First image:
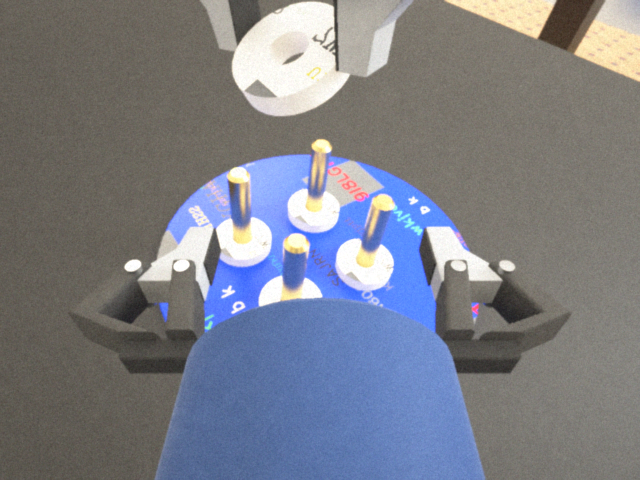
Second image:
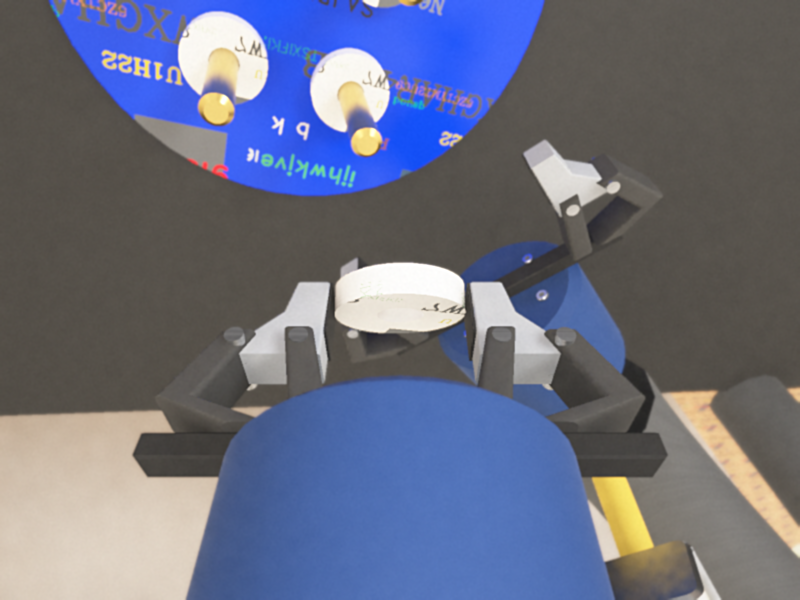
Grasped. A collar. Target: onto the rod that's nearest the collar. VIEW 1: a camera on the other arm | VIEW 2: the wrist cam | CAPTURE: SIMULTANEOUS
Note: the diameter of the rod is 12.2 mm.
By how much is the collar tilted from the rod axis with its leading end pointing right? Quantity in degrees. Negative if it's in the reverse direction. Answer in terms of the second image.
+15
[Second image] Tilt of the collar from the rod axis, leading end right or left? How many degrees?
Right, 15 degrees
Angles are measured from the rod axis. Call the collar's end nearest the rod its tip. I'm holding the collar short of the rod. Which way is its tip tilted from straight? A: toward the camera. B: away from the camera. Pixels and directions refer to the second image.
A
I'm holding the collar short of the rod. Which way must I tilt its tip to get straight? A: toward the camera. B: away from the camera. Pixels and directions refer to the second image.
B
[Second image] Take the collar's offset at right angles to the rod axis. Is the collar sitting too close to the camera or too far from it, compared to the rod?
Too far
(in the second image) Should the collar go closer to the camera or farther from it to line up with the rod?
Closer
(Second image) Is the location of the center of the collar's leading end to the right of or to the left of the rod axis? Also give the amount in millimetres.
Left, 3.9 mm
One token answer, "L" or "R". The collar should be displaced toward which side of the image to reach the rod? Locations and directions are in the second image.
R
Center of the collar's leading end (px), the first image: (297, 68)
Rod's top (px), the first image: (296, 240)
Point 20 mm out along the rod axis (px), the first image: (299, 210)
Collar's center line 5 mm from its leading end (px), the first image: (291, 55)
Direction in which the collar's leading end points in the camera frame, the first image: [0.30, 0.38, 0.88]
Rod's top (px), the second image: (367, 145)
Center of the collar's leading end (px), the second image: (399, 288)
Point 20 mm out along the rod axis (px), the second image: (375, 169)
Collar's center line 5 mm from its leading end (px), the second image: (399, 305)
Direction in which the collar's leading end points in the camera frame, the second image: [-0.02, -0.94, 0.33]
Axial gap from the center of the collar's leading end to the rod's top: 81.7 mm
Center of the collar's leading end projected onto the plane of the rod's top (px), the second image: (360, 154)
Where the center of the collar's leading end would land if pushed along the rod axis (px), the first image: (286, 241)
